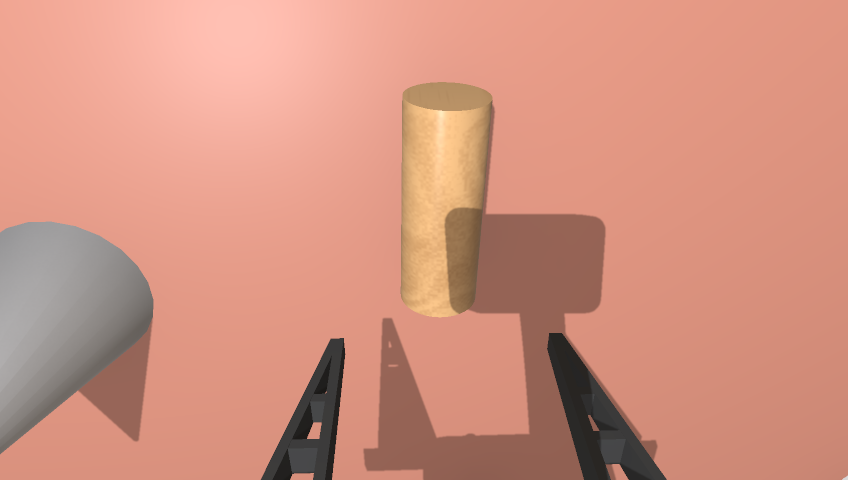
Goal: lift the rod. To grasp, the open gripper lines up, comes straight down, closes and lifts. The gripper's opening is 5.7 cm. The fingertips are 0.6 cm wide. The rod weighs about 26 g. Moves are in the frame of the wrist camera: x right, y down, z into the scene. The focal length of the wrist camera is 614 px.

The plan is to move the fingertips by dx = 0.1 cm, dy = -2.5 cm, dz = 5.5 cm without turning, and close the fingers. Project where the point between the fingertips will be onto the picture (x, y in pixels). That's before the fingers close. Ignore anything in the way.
[444, 251]

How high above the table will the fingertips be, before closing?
0.4 cm

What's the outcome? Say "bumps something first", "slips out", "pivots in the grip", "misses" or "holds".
holds
